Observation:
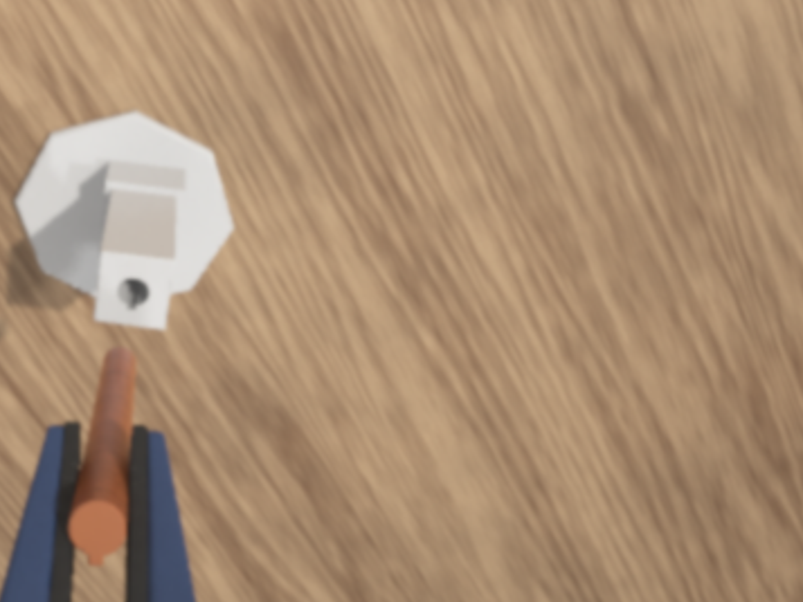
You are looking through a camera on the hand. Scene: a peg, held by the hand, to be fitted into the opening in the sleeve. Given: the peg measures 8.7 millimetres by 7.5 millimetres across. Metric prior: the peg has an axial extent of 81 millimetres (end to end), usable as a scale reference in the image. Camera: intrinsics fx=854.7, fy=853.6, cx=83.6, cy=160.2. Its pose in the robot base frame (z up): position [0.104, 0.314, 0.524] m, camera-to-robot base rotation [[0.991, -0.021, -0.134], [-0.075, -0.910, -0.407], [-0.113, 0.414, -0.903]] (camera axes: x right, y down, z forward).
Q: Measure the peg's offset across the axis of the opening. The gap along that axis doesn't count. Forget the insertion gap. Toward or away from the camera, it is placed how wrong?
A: Too far away from the camera
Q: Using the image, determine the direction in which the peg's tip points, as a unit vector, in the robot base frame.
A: [-0.06, -0.38, -0.92]
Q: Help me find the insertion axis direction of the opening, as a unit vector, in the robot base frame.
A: [0.00, 0.00, -1.00]
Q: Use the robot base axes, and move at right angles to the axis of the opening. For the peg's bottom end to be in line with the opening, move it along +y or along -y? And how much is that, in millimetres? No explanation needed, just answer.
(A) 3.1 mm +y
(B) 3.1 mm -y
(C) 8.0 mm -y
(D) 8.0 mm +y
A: D
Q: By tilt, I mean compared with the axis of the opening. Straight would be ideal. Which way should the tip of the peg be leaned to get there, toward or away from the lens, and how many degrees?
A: Toward the lens, 23°
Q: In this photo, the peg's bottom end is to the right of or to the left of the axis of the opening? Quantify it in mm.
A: 1.3 mm left
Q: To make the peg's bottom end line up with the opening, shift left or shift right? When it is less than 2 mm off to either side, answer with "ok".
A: ok
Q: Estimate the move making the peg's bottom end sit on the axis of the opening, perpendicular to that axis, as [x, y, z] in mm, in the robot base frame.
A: [2.5, 8.0, 0.0]
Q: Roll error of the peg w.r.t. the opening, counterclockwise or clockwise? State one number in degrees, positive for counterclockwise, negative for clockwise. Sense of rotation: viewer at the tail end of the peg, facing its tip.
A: 3
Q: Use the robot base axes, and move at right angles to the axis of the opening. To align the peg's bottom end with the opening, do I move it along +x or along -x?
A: +x
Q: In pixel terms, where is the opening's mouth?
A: (133, 292)
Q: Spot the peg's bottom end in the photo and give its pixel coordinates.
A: (119, 362)
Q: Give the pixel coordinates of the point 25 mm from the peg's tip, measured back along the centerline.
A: (114, 397)
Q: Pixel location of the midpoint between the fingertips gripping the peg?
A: (105, 450)
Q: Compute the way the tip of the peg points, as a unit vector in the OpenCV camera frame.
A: [0.08, -0.03, 1.00]
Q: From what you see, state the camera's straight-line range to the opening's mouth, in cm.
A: 20.6 cm
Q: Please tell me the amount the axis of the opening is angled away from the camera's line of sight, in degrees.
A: 33
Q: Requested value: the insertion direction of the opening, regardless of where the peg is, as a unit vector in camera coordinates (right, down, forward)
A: [0.11, -0.41, 0.90]
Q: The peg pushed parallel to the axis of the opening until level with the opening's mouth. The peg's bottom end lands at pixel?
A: (124, 320)
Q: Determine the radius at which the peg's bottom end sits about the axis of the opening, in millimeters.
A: 8.4
